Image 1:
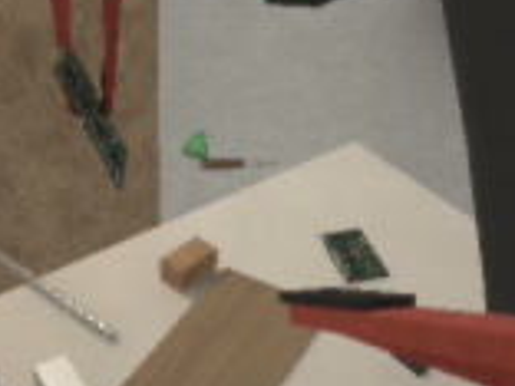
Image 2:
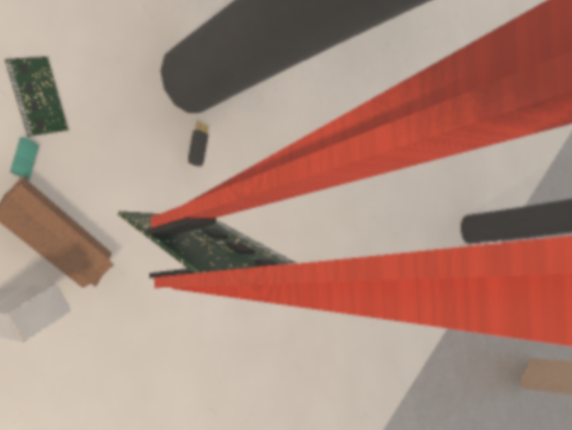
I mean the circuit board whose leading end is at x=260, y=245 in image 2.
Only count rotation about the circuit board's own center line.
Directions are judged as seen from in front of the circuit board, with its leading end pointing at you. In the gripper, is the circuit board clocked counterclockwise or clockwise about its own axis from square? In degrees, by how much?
24.6 degrees counterclockwise
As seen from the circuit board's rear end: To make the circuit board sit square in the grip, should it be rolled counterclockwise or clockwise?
Counterclockwise
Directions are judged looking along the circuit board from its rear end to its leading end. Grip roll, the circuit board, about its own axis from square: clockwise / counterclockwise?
Clockwise
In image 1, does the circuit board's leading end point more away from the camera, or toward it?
Toward
